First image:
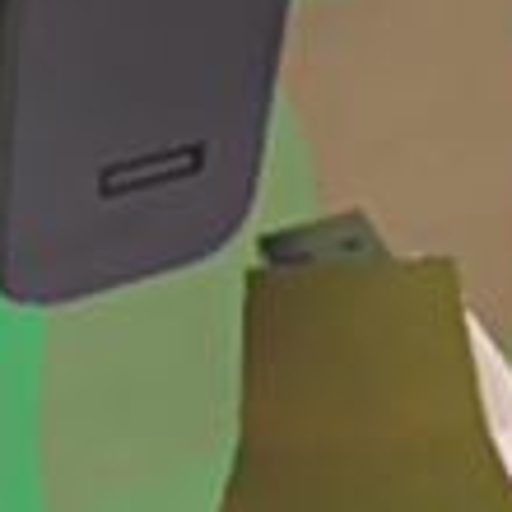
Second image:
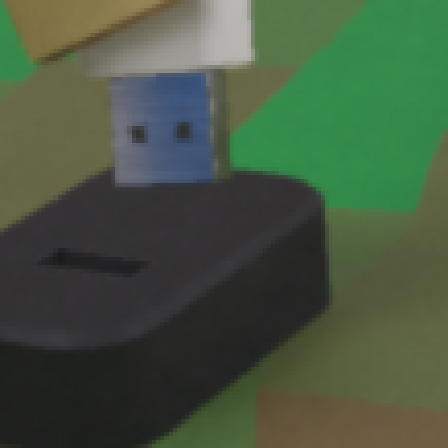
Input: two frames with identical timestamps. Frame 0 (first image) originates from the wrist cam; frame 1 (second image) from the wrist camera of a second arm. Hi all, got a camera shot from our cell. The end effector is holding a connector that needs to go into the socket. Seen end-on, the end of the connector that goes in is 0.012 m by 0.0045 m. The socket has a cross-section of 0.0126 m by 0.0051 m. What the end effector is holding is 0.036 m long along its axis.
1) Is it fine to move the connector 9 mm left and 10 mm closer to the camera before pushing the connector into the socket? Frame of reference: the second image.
No. That move goes the wrong way. Tilt the connector's back end 17° closer to the camera, pivoting on its tip. Turn it 6° clockwise, as seen from its back end. Shift the connector 9 mm left and 10 mm farther from the camera. Then push it straight in.
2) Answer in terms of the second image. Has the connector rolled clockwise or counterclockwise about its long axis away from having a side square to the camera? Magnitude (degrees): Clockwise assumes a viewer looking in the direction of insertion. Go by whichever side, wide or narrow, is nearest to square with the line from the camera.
Clockwise, 27°
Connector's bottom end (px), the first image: (309, 238)
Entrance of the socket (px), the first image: (153, 169)
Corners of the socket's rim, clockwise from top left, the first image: (100, 166), (209, 138), (203, 172), (96, 201)
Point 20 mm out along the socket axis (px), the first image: (230, 314)
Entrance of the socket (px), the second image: (93, 263)
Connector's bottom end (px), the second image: (174, 184)
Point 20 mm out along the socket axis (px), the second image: (78, 94)
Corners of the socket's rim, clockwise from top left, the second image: (33, 264), (59, 248), (153, 262), (128, 279)
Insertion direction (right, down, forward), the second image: [0.06, 0.97, 0.24]
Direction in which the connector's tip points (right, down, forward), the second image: [0.07, 1.00, -0.05]
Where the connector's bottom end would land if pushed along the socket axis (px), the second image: (182, 288)
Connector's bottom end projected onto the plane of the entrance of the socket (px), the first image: (260, 158)
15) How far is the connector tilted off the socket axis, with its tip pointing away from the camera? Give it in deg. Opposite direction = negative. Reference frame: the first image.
17
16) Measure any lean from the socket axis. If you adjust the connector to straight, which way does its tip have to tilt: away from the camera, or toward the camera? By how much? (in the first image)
Toward the camera, 17 degrees
